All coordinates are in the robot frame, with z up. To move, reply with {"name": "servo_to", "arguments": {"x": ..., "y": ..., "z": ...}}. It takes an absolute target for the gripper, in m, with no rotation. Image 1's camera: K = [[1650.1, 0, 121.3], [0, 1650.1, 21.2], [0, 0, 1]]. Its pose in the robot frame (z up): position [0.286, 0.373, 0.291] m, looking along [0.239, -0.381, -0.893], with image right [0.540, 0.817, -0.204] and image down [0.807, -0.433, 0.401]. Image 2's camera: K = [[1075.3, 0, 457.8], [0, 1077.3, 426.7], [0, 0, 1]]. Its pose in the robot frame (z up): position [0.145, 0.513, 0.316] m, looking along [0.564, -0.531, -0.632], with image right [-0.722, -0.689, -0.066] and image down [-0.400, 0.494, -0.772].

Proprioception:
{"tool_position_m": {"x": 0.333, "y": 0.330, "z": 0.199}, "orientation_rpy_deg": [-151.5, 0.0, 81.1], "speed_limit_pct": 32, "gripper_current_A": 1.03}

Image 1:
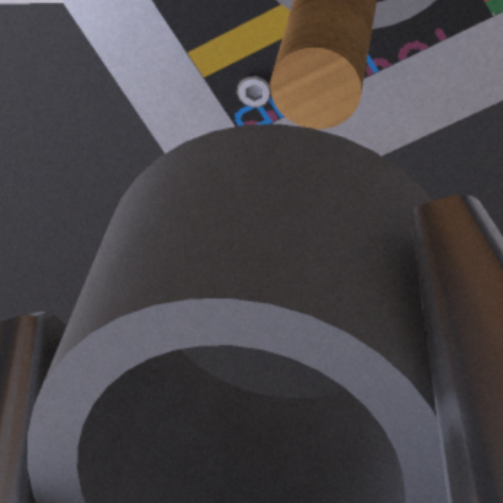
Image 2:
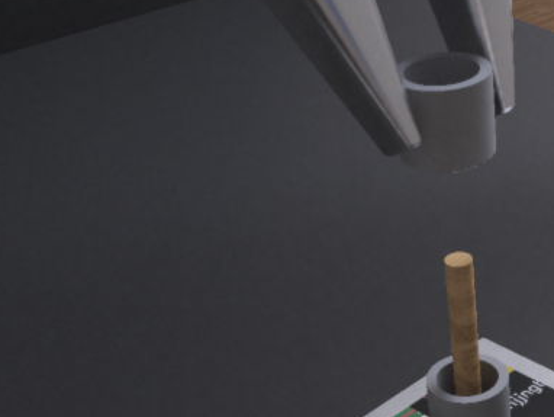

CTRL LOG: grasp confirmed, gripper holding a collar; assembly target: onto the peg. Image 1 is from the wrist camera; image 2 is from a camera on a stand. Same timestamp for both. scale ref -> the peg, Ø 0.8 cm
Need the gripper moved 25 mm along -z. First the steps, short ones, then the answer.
Now at {"x": 0.333, "y": 0.330, "z": 0.199}
Move by {"x": 0.000, "y": 0.000, "z": -0.025}
x: 0.333 + 0.000 = 0.333
y: 0.330 + 0.000 = 0.330
z: 0.199 - 0.025 = 0.174
Answer: {"name": "servo_to", "arguments": {"x": 0.333, "y": 0.330, "z": 0.174}}

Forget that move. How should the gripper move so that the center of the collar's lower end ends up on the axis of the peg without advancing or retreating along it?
{"name": "servo_to", "arguments": {"x": 0.333, "y": 0.329, "z": 0.199}}
